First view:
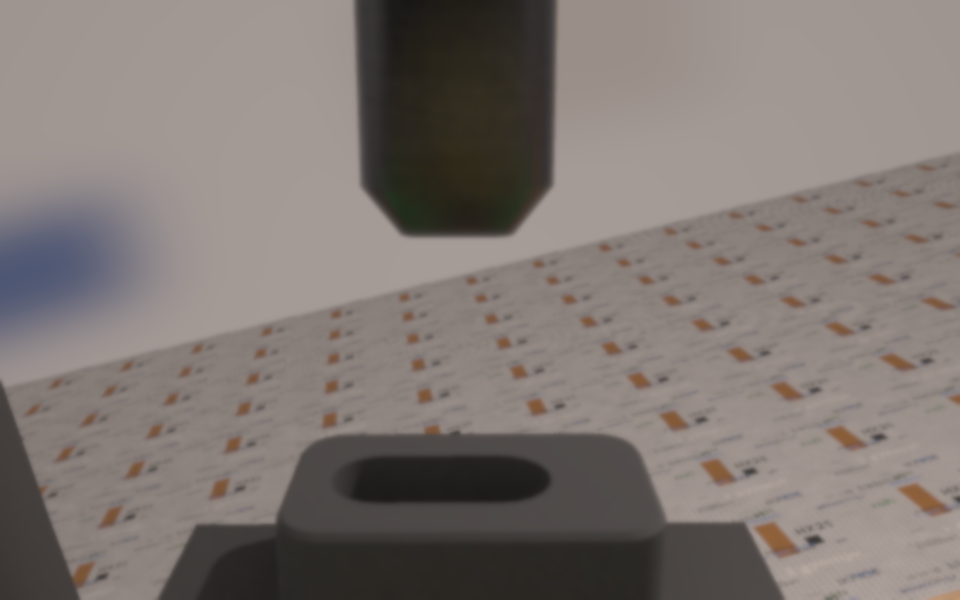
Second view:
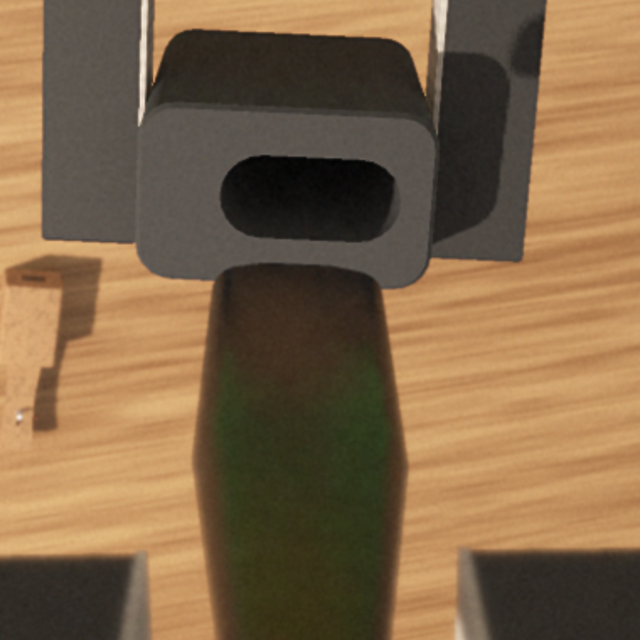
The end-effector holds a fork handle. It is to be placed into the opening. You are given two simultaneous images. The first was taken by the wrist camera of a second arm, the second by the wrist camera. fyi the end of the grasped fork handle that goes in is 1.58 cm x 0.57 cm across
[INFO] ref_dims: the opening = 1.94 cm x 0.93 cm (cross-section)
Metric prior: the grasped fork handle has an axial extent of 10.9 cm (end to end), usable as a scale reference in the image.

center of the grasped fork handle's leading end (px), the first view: (457, 233)
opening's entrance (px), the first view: (441, 478)
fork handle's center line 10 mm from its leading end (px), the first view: (456, 109)
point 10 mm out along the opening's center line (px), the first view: (440, 371)
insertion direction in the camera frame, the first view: [0.00, 0.96, 0.27]
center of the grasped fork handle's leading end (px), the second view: (296, 280)
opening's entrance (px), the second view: (310, 199)
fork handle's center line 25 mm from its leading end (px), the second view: (299, 399)
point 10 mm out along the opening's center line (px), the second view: (311, 230)
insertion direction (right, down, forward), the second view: [0.01, -0.30, 0.95]
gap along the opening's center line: 22 mm
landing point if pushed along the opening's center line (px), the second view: (295, 206)
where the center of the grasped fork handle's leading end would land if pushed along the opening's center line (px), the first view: (458, 473)
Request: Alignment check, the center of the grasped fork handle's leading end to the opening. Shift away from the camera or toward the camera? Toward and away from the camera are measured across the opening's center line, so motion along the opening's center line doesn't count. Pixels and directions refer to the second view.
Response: toward
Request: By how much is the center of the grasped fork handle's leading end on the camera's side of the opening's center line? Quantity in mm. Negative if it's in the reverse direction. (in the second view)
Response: -1
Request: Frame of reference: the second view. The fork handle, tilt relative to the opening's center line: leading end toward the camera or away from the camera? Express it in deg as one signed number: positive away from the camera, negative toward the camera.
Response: 0
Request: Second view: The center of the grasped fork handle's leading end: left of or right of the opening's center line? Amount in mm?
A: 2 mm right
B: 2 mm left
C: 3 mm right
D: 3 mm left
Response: B
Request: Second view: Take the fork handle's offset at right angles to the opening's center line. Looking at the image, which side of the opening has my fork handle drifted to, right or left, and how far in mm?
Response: Left, 2 mm
